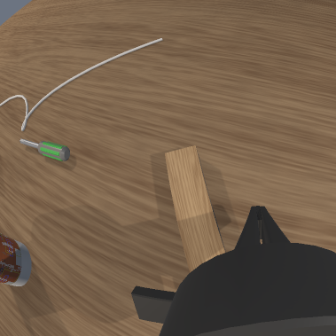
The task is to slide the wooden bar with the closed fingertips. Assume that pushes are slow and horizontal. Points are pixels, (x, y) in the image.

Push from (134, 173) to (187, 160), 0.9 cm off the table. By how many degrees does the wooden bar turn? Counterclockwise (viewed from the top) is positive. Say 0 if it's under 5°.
-16

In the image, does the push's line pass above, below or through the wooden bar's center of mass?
Above it

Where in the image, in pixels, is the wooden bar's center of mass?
(196, 218)

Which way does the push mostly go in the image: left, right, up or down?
right
